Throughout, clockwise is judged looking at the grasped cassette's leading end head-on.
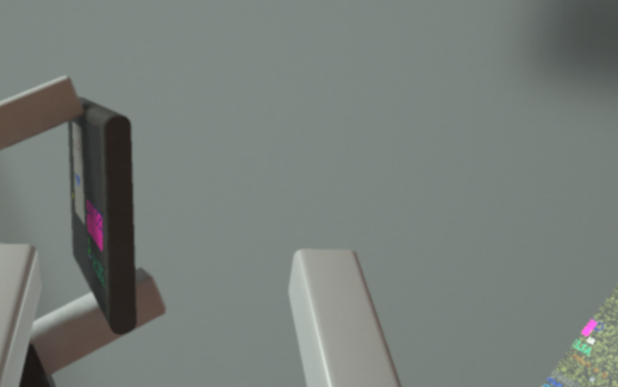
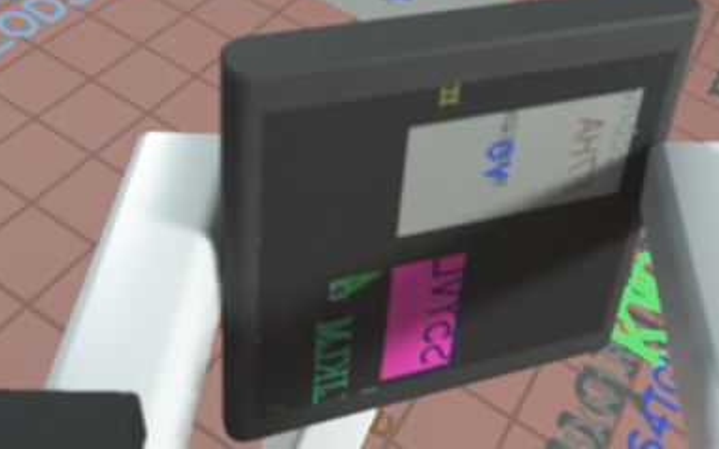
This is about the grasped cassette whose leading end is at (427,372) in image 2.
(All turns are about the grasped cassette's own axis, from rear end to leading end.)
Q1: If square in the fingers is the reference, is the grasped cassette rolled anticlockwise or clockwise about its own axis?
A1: Clockwise
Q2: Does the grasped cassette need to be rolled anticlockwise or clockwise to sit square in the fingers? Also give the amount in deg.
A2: Anticlockwise, 20 degrees
